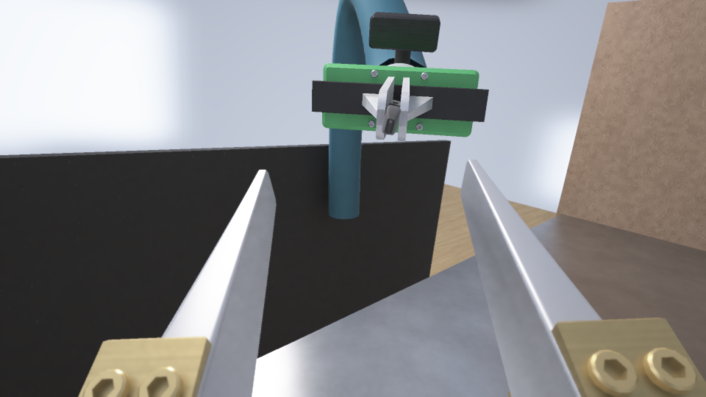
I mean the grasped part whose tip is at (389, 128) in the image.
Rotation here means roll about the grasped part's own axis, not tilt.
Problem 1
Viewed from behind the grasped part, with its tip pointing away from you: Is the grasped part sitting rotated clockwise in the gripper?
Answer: no

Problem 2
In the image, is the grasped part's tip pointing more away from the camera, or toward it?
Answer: toward
